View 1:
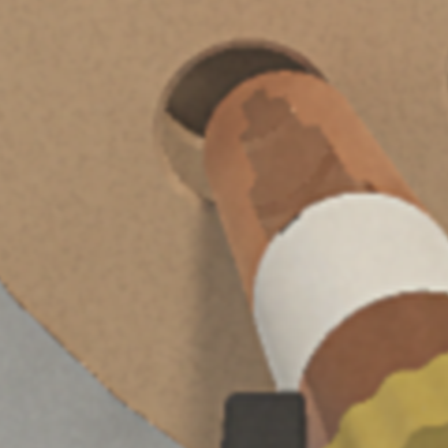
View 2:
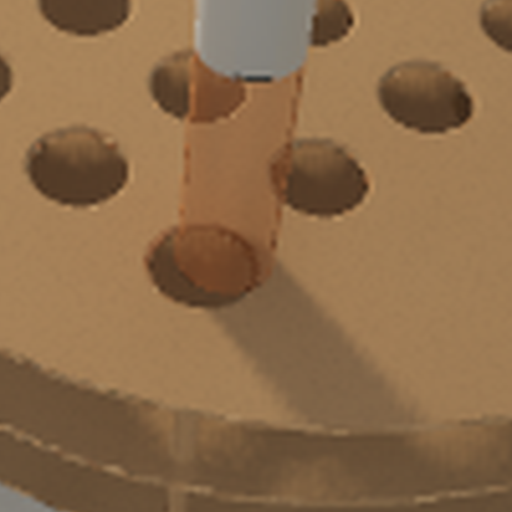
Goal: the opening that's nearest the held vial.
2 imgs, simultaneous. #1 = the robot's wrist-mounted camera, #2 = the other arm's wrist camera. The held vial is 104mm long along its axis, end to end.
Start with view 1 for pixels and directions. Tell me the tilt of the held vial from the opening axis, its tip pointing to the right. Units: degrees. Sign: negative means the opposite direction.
-3

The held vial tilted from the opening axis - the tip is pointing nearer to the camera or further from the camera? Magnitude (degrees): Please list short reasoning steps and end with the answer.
If it were straight, the held vial would be seen about 18° from end-on
It's seen about 16° from end-on
Its tail end leans 18 - 16 = 2° nearer to the camera, so its tip points further from the camera
Answer: Further, 2 degrees
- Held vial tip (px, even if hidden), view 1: (282, 148)
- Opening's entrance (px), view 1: (247, 130)
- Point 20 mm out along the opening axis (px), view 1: (262, 186)
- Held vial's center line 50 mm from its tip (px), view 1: (356, 290)
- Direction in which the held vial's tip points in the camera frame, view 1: [-0.14, -0.15, 0.98]
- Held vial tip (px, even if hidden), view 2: (224, 260)
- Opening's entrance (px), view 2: (201, 265)
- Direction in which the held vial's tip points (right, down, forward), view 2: [-0.07, 0.60, 0.80]
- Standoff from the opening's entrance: 0.6 mm
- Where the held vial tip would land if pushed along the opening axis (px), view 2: (224, 263)
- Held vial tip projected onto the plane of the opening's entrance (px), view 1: (281, 146)

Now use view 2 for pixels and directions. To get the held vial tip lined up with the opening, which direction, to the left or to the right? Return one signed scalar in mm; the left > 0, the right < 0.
4.3
